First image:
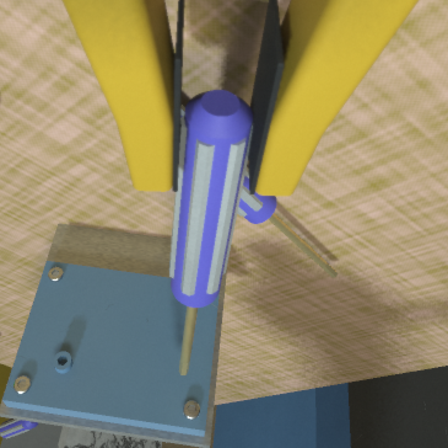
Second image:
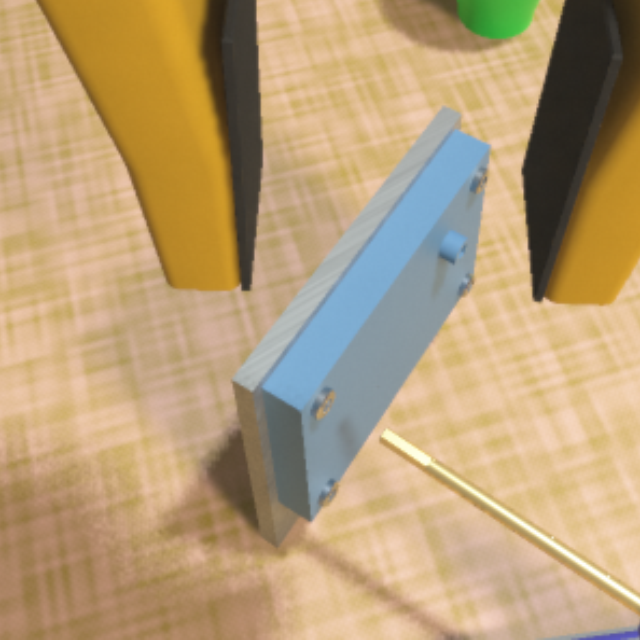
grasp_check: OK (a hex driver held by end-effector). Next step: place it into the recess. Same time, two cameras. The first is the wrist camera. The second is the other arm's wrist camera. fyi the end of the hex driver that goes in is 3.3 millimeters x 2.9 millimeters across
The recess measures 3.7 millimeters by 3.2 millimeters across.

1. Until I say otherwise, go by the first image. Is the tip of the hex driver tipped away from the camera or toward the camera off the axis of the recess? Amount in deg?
4.9° toward
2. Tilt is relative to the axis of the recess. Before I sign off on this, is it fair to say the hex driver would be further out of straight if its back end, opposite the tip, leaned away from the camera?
Yes
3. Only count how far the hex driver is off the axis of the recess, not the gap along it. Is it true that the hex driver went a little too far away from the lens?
No
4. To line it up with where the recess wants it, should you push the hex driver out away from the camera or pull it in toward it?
Push out
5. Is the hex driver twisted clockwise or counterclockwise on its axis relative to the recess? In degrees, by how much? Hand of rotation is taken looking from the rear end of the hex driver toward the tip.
Unclear from this view: somewhere between 17.0° clockwise and 14.0° counterclockwise. A closer look or another angle would help.
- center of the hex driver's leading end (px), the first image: (183, 371)
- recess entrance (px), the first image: (62, 360)
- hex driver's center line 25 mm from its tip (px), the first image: (188, 338)
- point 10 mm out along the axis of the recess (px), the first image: (58, 350)
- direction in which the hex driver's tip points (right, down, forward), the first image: [-0.07, 0.73, 0.67]
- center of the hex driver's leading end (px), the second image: (382, 434)
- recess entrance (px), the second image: (462, 251)
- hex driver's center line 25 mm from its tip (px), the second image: (499, 511)
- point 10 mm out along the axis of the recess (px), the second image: (504, 273)
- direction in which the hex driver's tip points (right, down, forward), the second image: [-0.83, -0.47, 0.29]
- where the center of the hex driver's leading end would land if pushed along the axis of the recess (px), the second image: (351, 415)
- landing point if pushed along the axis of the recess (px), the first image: (183, 377)
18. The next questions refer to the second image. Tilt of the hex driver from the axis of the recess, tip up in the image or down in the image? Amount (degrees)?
3.3° up
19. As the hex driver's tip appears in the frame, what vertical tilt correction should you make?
Tip tilted down
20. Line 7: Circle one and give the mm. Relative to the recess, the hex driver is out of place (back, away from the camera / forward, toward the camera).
Forward, toward the camera, 19.6 mm
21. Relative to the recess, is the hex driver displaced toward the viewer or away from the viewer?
Toward the viewer
